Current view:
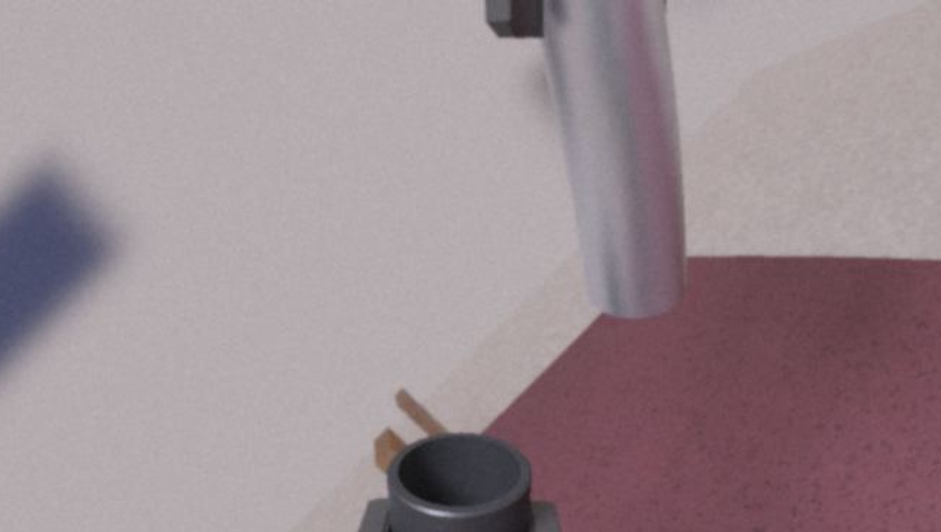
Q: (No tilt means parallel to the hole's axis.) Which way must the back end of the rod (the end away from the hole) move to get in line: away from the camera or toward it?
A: Away from the camera

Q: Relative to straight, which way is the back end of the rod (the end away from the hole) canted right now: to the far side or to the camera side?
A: Camera side

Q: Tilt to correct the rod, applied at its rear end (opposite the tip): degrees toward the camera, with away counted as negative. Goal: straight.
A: -20°

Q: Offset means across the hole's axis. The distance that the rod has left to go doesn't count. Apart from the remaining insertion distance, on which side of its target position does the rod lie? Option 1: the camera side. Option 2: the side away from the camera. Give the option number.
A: 2

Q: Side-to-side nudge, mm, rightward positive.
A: -27.8 mm

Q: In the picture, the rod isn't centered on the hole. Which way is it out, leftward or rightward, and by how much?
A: Rightward, 27.8 mm

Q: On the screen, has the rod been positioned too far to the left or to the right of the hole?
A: It has been positioned too far to the right.

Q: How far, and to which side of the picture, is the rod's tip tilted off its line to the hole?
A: 11° to the right
